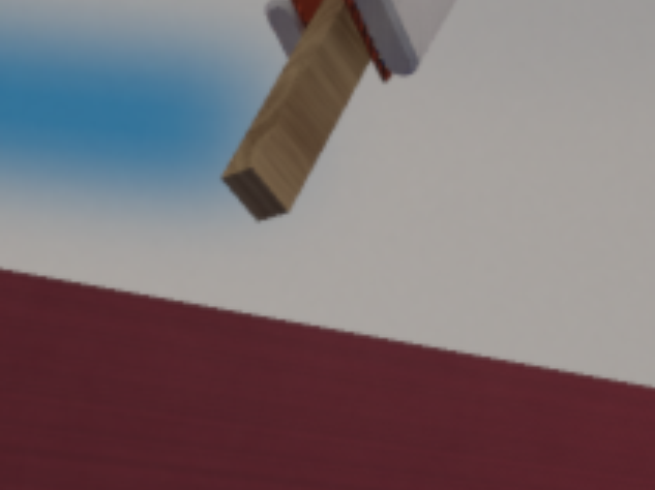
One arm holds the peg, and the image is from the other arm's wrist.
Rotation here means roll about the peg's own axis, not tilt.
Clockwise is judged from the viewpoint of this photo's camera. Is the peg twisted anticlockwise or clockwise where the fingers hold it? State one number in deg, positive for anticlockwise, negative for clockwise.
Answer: 9
